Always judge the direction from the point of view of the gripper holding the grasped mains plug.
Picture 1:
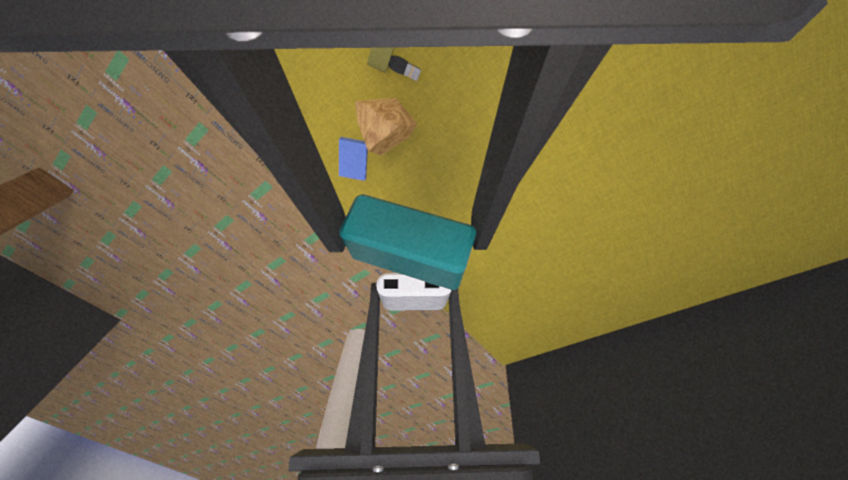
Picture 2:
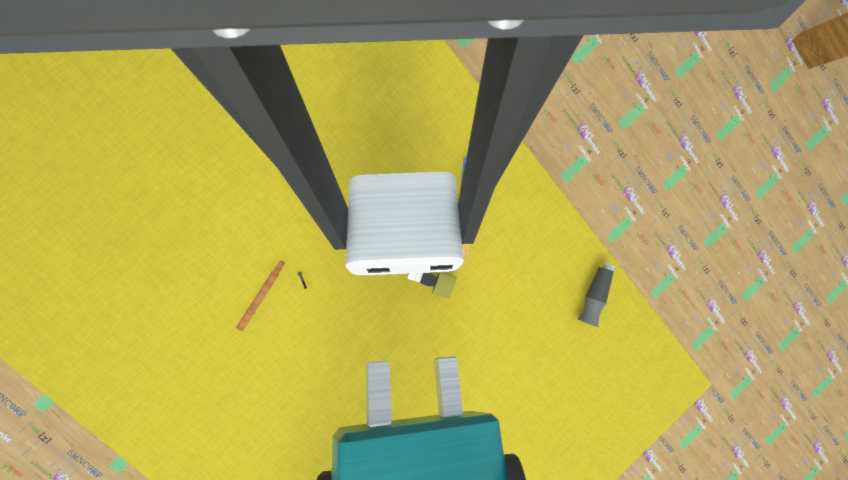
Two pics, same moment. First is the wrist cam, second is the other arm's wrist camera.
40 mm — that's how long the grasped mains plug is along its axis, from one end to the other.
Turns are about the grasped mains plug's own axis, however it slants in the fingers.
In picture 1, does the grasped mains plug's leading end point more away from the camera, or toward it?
away
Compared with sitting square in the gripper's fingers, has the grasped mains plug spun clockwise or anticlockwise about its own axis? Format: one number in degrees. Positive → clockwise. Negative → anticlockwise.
+19
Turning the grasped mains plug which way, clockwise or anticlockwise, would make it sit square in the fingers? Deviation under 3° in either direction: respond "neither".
anticlockwise
